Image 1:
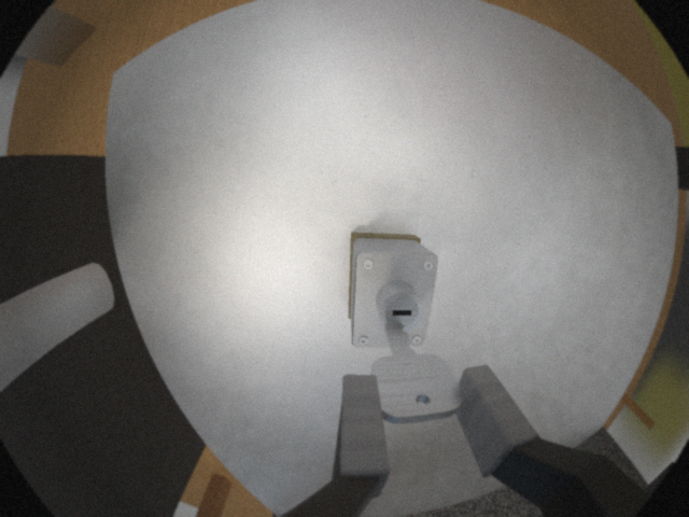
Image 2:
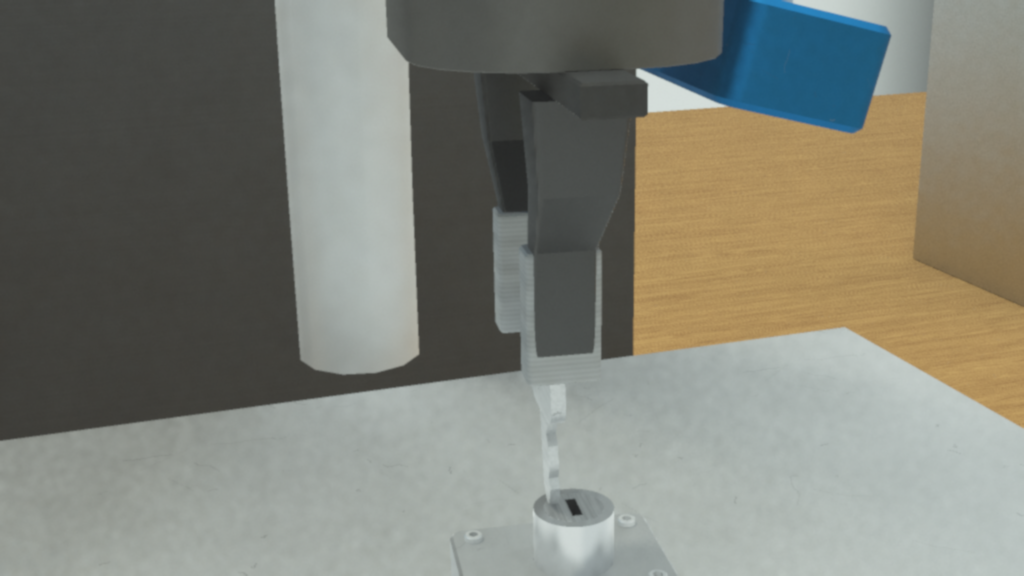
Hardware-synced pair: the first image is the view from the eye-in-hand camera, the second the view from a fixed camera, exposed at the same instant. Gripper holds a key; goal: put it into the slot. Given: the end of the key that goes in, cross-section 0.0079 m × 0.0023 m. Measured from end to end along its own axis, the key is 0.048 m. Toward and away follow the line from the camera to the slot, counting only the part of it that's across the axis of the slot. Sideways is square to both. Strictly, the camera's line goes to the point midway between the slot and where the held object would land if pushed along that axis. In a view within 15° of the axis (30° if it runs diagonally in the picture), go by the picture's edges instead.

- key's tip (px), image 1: (392, 322)
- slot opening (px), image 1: (402, 312)
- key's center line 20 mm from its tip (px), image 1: (403, 352)
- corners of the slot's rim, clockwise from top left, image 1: (392, 310), (412, 310), (411, 315), (391, 315)
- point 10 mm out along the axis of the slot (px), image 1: (407, 325)
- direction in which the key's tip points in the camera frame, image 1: [-0.02, -0.29, 0.96]
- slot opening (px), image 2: (573, 507)
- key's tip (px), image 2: (552, 501)
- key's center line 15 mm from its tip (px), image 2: (549, 443)
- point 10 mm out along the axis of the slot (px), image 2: (573, 467)
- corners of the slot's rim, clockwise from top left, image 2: (564, 499), (574, 498), (583, 515), (572, 516)
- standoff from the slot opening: 0.2 mm
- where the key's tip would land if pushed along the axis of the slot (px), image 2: (552, 502)
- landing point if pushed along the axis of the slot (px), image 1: (392, 321)

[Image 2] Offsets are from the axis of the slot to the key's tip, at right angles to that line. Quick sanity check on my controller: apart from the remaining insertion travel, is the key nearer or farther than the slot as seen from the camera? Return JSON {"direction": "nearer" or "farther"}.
{"direction": "farther"}

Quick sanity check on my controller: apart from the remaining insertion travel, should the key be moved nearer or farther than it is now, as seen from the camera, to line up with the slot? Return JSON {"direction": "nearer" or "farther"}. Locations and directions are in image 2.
{"direction": "nearer"}

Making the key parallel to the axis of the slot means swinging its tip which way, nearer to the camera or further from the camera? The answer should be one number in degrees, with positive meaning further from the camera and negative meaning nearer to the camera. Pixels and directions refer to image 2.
-1.9

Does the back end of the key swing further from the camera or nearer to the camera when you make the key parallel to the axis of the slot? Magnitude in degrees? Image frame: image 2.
further, 1.9 deg

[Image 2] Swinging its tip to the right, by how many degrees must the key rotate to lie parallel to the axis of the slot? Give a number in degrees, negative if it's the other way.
-2.0

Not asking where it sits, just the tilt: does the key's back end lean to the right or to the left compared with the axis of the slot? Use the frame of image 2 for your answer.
left
